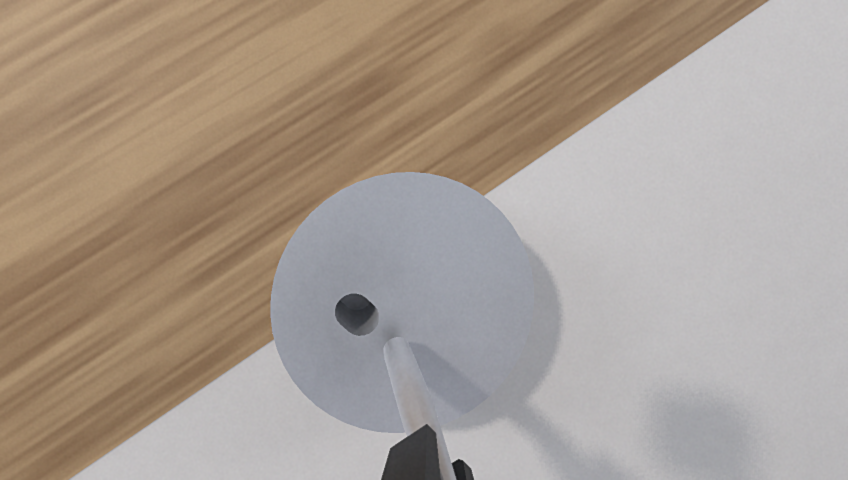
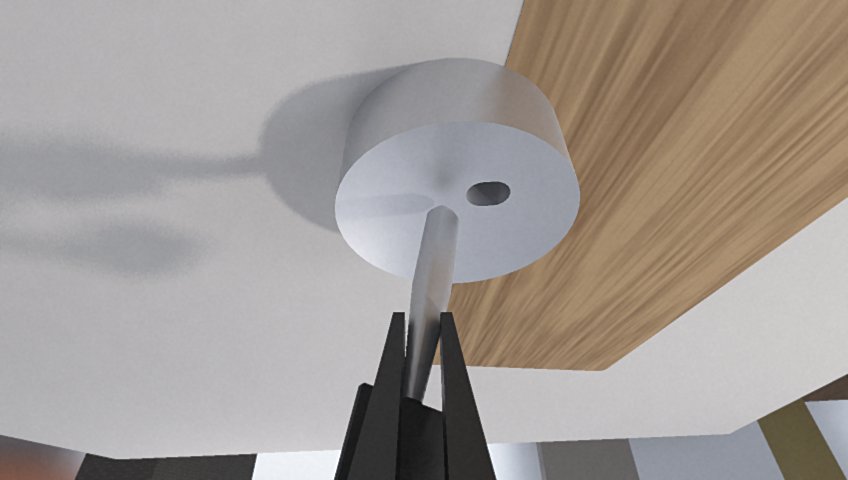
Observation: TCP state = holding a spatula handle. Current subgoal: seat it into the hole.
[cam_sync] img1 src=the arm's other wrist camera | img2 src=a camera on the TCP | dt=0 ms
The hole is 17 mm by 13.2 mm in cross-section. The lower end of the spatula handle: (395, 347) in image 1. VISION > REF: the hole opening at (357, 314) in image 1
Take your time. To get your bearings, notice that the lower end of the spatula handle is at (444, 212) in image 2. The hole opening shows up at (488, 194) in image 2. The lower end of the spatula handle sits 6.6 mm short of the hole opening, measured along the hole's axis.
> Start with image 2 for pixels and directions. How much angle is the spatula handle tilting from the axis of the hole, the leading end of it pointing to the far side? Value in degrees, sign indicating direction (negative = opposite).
5.7
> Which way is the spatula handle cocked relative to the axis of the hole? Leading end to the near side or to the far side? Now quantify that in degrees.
Far side, 5.7 deg
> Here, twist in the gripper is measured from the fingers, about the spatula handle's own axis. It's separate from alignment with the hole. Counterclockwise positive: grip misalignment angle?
-31.1°
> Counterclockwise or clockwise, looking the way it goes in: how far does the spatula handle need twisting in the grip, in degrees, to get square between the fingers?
counterclockwise, 31.1 degrees
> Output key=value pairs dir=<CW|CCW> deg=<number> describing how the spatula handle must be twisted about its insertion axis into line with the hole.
dir=CCW deg=35.2
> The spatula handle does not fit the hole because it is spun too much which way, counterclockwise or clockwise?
clockwise
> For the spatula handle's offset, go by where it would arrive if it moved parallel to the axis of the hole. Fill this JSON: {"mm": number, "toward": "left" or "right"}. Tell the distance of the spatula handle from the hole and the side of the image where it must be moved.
{"mm": 17.0, "toward": "right"}
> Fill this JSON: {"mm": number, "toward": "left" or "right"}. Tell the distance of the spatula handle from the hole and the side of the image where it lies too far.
{"mm": 17.0, "toward": "left"}
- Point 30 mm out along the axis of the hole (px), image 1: (361, 343)
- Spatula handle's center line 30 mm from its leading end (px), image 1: (414, 401)
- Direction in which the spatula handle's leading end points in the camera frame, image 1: [-0.24, -0.28, 0.93]
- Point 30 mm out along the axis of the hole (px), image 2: (497, 258)
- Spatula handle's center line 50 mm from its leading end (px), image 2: (424, 327)
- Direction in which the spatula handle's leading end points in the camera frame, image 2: [0.15, -0.75, 0.65]
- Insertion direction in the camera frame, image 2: [-0.01, -0.80, 0.59]
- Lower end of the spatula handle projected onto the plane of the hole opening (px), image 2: (444, 199)
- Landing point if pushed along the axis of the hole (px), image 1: (393, 341)
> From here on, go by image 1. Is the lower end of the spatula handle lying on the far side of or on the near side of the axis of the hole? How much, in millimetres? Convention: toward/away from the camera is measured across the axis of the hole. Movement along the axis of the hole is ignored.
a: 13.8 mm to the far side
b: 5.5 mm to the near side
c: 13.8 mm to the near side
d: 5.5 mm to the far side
a
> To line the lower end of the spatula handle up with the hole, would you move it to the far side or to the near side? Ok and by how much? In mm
Near side, 13.8 mm
